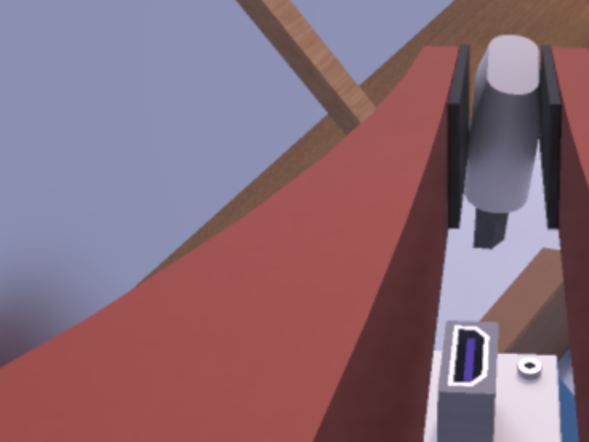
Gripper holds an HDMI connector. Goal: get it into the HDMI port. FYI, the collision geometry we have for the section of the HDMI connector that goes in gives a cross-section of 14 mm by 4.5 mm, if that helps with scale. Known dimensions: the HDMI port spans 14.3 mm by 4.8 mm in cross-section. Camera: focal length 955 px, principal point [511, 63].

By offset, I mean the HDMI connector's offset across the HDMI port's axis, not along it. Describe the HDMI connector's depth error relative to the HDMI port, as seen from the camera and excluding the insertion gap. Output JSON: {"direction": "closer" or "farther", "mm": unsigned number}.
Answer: {"direction": "closer", "mm": 9}
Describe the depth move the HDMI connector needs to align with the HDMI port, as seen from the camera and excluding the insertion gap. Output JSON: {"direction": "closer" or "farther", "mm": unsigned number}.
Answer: {"direction": "farther", "mm": 9}
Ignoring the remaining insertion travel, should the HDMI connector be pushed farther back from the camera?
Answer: Yes.
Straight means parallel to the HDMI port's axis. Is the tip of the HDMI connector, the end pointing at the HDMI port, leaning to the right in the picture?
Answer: No
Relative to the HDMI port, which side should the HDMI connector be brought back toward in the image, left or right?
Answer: Left
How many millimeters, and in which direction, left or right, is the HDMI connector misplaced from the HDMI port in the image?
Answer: 3 mm, right
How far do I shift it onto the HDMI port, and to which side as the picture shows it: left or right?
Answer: 3 mm to the left
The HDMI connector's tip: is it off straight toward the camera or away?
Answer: Away, by 18°.
